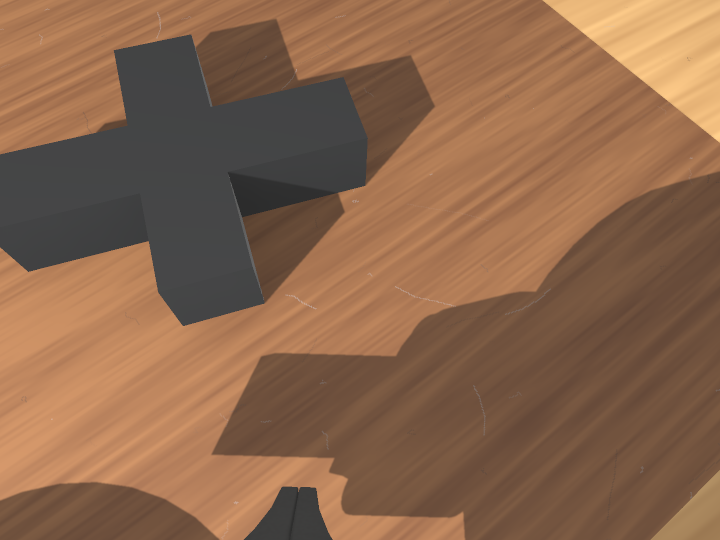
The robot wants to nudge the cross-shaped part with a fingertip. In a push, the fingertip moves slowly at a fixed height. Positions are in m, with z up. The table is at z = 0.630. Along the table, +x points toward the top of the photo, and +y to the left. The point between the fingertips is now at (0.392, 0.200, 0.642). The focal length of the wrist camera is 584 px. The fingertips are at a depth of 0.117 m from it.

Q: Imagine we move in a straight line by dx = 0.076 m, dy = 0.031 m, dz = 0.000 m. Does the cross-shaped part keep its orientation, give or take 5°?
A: Yes.
